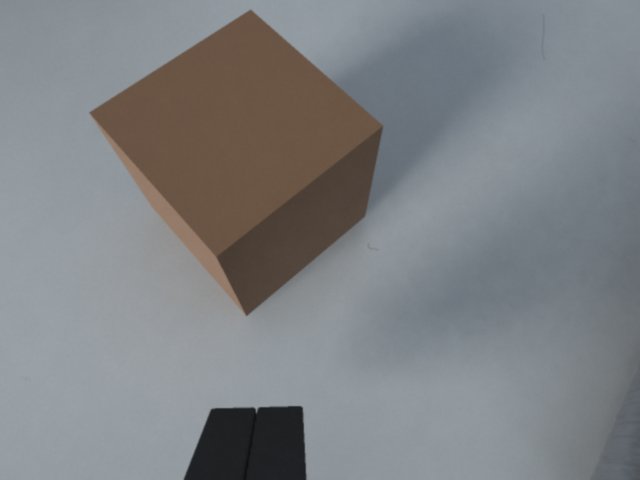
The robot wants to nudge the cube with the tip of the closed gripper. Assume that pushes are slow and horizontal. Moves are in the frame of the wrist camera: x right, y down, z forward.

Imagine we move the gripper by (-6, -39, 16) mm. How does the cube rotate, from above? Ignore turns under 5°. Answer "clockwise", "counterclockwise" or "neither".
clockwise
